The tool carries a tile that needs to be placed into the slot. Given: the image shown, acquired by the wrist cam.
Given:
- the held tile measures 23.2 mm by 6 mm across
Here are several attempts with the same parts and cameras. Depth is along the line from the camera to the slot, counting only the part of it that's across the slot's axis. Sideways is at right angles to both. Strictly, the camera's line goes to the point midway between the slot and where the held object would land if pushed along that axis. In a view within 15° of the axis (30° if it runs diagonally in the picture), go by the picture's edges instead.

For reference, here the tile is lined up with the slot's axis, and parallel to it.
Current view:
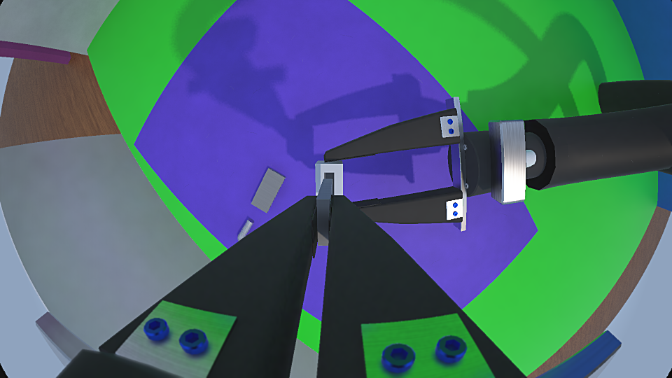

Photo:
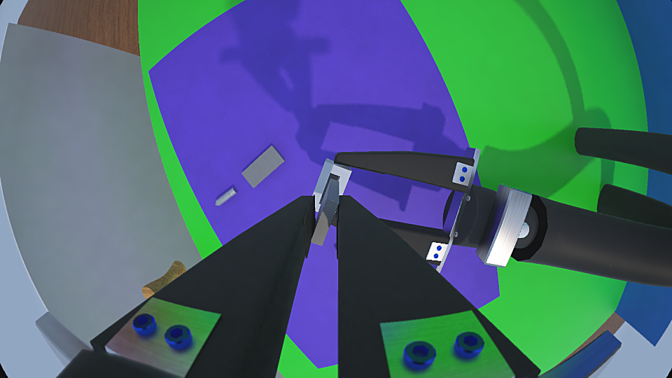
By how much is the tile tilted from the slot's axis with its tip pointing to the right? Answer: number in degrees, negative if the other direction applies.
0

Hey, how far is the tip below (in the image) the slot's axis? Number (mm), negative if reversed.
0

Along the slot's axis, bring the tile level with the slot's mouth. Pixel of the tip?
(329,190)

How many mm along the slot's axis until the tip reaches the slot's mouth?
Hard to tell from nearly end-on: probably 2 to 21 mm. A side view would settle it.

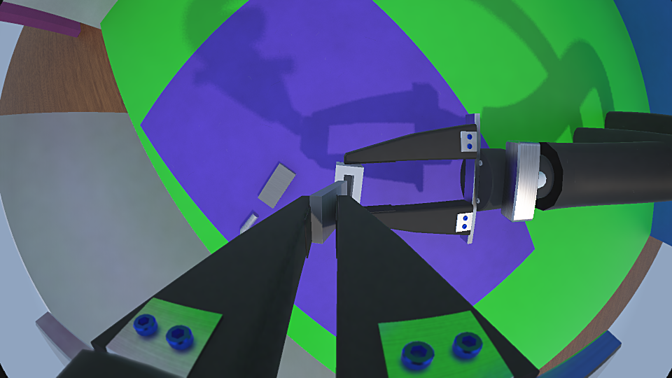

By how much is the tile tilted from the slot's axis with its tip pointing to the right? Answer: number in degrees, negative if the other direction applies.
15

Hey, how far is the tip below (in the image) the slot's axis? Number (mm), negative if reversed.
0

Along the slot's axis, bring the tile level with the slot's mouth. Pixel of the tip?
(342,190)

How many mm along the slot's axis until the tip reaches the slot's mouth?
Hard to tell from nearly end-on: probably 6 to 25 mm. A side view would settle it.

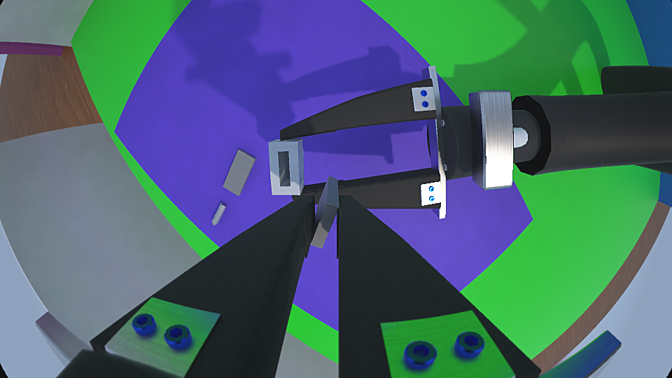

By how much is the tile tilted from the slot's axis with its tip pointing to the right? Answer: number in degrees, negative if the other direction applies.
-1

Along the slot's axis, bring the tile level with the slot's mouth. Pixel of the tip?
(327,189)

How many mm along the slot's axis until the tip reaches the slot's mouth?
8 mm

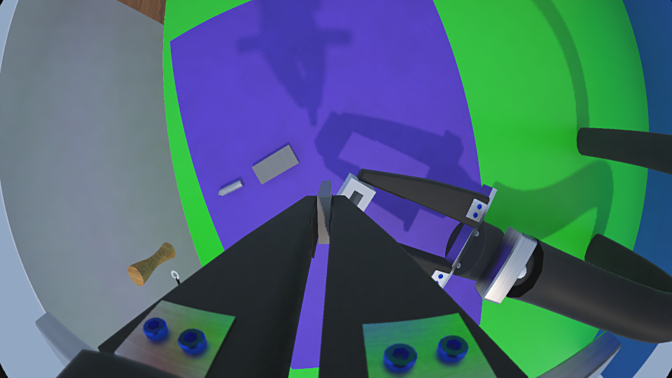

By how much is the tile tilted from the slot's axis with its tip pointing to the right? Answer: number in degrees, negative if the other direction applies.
-1

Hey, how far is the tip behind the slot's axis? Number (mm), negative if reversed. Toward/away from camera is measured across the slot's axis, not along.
-10

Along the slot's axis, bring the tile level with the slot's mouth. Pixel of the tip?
(327,193)

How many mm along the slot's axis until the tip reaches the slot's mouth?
10 mm

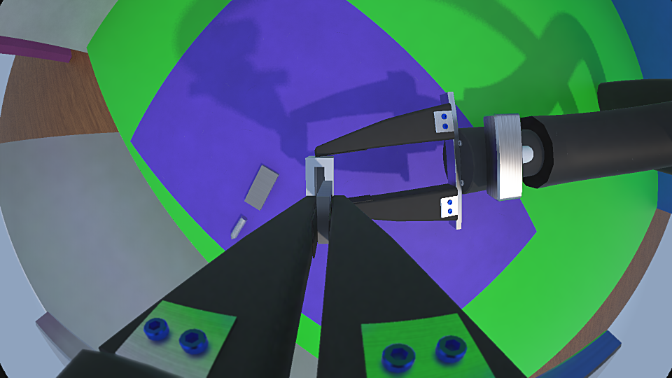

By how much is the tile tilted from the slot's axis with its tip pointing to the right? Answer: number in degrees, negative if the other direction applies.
0

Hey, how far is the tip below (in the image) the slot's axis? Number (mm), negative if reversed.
6

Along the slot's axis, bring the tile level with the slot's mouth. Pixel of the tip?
(329,191)

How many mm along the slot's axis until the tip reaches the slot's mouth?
Hard to tell from nearly end-on: probably 4 to 23 mm. A side view would settle it.

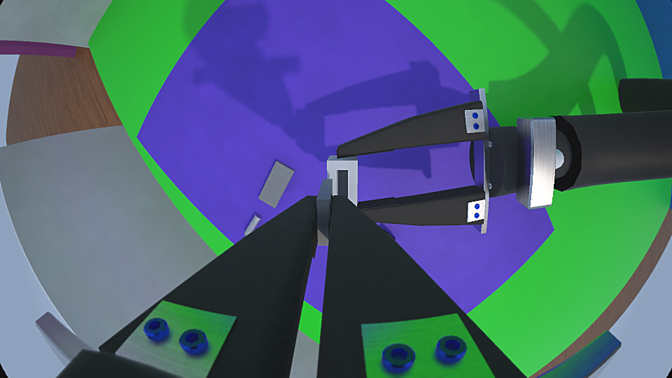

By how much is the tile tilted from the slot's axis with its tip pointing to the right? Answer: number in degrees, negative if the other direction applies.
-2

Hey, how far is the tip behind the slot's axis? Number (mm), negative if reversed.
6

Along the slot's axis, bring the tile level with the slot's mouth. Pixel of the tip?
(328,193)

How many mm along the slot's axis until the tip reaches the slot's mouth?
Hard to tell at this size: probably 0 to 9 mm. A closer look would help.

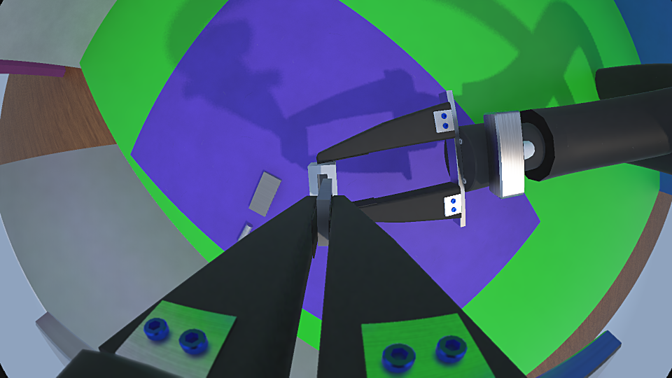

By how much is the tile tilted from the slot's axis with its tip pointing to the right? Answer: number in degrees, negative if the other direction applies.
0

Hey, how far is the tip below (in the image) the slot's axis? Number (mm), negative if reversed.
-1

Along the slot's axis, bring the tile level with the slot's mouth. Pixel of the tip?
(328,189)

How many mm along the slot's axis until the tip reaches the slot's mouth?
Hard to tell from nearly end-on: probably 4 to 23 mm. A side view would settle it.
